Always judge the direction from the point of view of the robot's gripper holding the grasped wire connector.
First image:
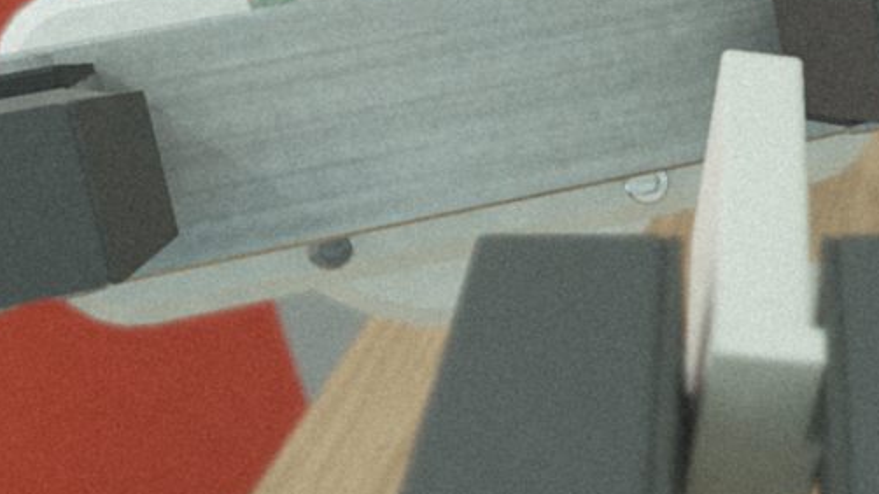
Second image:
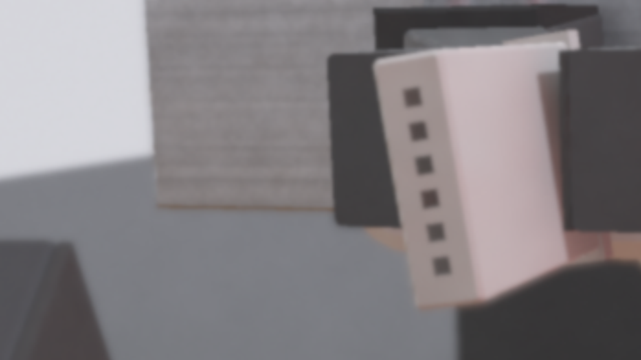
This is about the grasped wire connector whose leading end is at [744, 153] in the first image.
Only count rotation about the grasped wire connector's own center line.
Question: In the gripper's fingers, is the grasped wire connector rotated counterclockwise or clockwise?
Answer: clockwise
